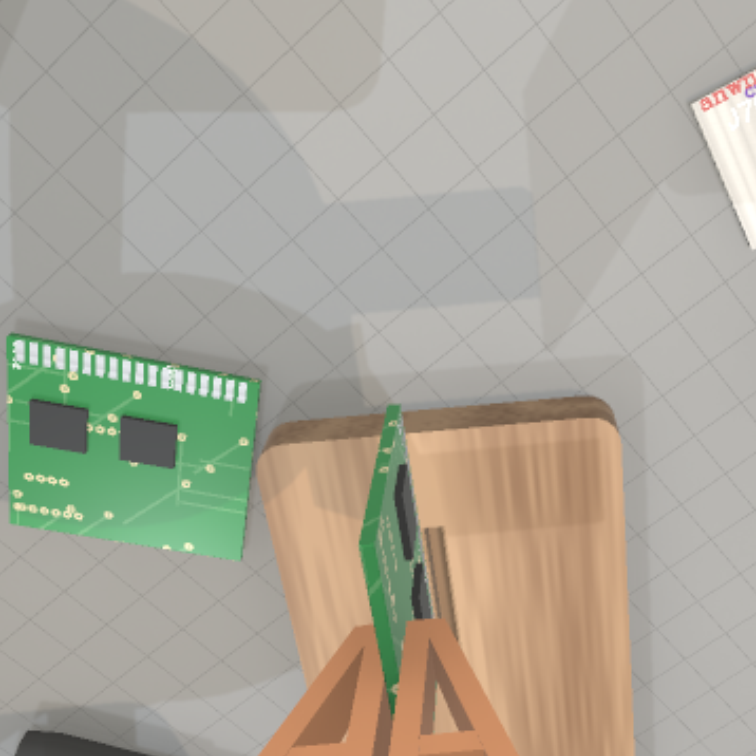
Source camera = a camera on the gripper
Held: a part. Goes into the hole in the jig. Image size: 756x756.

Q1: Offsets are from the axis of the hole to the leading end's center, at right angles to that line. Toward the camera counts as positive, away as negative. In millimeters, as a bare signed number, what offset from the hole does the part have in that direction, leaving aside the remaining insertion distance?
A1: 35.8

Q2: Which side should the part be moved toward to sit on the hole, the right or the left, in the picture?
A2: right

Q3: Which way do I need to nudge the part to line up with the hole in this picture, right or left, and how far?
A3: Right, 6.0 mm
